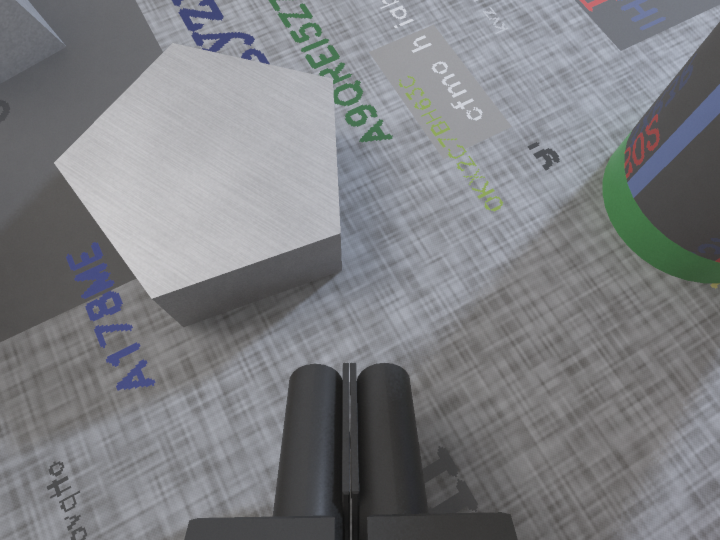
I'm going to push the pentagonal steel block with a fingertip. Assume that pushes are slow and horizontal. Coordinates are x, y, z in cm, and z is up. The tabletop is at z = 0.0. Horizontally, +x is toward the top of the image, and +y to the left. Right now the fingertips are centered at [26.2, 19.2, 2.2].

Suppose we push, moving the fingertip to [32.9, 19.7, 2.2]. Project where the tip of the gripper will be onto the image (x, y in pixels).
[332, 154]

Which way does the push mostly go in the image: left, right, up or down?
up

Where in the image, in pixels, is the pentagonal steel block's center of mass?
[222, 181]

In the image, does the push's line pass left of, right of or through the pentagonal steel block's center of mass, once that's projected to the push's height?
Right of it

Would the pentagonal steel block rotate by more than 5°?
Yes

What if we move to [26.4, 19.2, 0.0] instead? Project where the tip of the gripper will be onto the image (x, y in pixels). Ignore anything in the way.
[349, 405]

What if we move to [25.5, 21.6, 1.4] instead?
[250, 435]

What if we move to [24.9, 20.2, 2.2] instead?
[304, 461]

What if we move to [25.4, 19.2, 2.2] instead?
[349, 436]

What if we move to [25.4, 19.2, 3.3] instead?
[349, 435]
